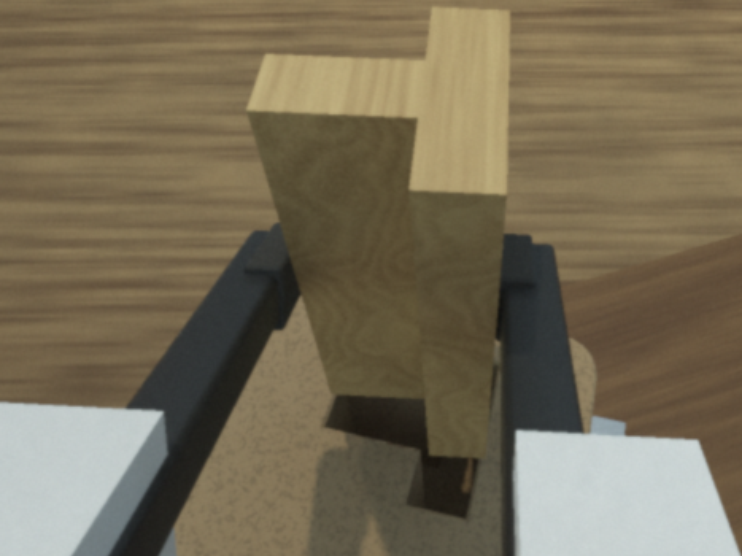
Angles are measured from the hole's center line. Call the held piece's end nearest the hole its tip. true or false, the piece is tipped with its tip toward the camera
false
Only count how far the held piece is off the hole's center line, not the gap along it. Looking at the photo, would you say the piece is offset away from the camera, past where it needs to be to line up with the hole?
Yes
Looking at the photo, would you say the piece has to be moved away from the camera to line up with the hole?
No
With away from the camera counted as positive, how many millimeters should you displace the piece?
-5.0 mm
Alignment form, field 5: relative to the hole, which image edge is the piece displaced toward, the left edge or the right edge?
Right edge
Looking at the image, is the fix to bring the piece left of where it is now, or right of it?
The fix is to bring it left.
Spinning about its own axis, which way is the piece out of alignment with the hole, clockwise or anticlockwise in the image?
It's out anticlockwise.
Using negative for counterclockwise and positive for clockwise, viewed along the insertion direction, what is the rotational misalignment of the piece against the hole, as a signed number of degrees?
-10°
